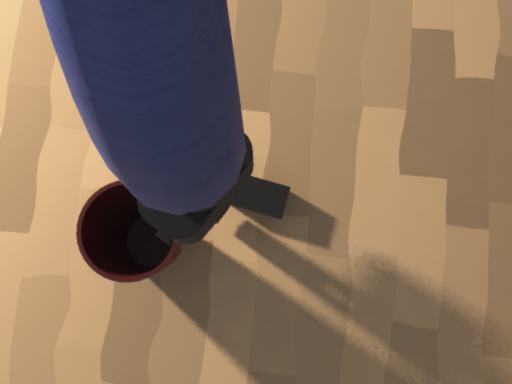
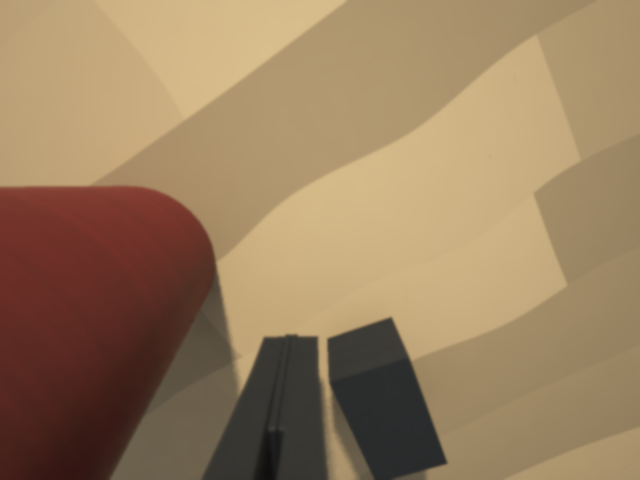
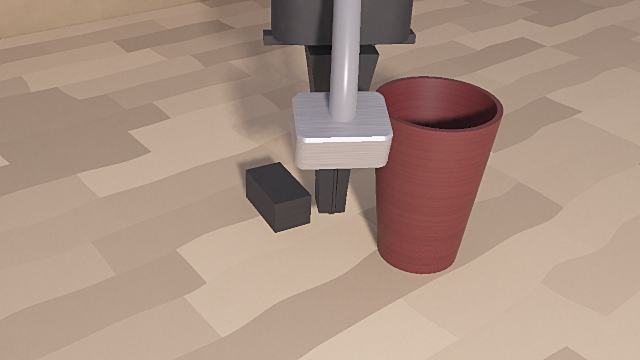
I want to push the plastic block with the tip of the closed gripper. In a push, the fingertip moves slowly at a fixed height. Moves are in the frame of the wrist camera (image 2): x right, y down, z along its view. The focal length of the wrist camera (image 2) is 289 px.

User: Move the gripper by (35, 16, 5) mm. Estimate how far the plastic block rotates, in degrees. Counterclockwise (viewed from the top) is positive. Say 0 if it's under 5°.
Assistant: -28
